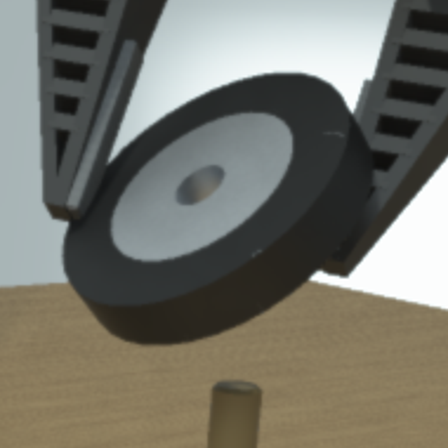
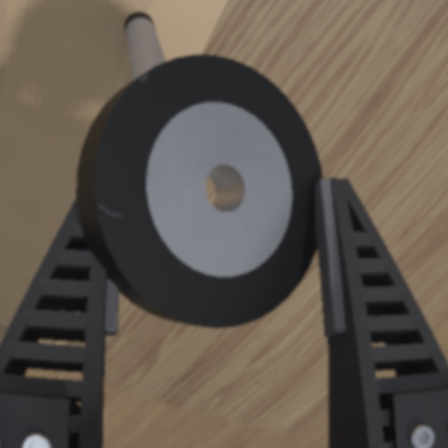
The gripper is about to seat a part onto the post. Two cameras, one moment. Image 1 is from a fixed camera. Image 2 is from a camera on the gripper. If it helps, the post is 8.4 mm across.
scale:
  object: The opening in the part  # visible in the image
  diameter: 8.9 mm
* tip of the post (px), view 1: (237,385)
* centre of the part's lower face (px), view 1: (228,229)
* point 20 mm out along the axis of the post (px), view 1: (248,264)
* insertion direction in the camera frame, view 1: [-0.05, 0.94, 0.33]
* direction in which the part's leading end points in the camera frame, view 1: [0.52, 0.58, 0.62]
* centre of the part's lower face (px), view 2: (197,193)
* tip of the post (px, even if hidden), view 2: (165,140)
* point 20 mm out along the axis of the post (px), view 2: (176,184)
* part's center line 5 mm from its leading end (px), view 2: (211,191)
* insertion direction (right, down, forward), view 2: [-0.15, -0.51, 0.85]
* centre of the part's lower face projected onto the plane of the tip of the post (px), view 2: (180,136)
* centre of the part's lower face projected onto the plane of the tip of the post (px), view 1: (215,383)
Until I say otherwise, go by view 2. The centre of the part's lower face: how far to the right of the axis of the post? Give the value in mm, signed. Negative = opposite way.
3.6
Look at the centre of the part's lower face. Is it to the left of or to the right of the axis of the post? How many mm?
right, 3.6 mm
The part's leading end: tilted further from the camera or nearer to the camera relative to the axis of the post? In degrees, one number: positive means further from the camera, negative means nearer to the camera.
32
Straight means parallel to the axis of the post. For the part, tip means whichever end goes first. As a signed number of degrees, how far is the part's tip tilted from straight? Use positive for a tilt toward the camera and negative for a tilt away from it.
-32°
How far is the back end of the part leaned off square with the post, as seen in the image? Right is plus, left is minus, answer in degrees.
31°
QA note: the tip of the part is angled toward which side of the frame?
Left
